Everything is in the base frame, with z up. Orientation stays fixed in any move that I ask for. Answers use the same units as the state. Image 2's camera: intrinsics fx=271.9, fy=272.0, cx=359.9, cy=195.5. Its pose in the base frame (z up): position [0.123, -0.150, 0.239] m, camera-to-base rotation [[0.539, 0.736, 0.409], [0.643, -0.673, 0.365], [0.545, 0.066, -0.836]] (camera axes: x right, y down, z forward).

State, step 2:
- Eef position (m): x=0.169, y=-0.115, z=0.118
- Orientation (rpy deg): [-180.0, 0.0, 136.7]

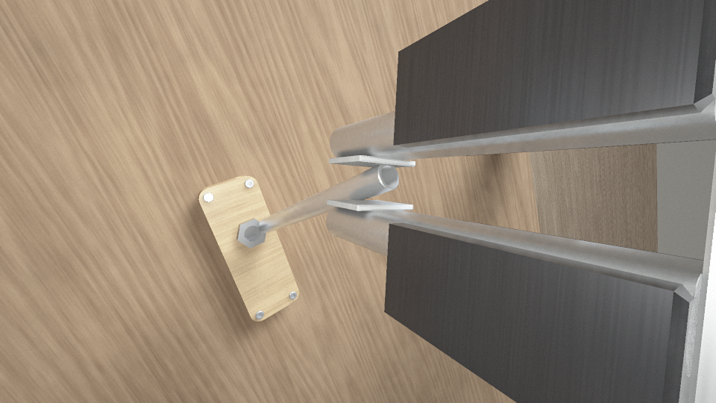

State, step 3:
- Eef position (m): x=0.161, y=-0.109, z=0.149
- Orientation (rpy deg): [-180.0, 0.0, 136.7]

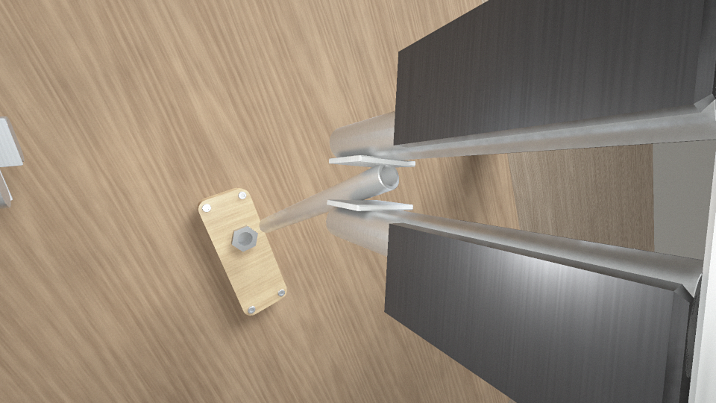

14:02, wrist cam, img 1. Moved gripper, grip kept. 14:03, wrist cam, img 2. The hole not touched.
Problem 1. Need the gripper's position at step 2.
x=0.169, y=-0.115, z=0.118
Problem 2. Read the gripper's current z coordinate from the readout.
0.149
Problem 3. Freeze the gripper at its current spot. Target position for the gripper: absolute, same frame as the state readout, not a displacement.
x=0.161, y=-0.109, z=0.149
